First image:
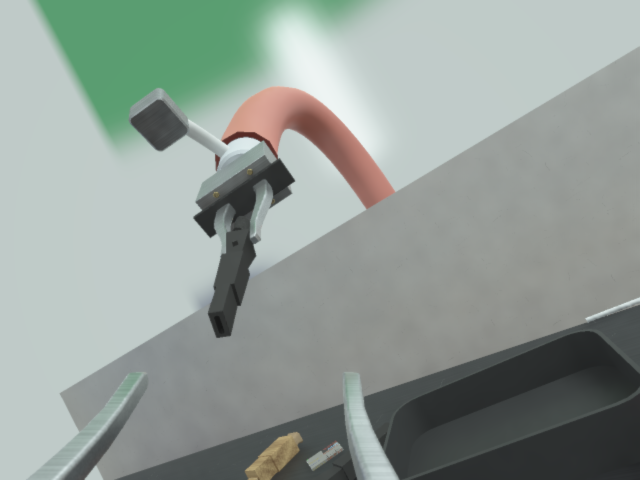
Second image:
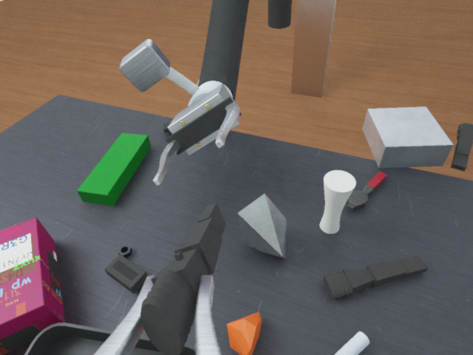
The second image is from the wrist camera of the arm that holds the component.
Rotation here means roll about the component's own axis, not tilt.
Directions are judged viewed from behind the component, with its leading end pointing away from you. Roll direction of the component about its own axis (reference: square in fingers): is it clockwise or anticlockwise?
Anticlockwise
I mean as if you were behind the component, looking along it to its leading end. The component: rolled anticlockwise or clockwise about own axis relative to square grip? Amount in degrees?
Anticlockwise, 23°
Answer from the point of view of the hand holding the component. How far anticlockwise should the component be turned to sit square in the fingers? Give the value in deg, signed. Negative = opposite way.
-23
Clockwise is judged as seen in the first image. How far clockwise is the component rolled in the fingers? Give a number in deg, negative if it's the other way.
23
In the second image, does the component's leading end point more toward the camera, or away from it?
Away
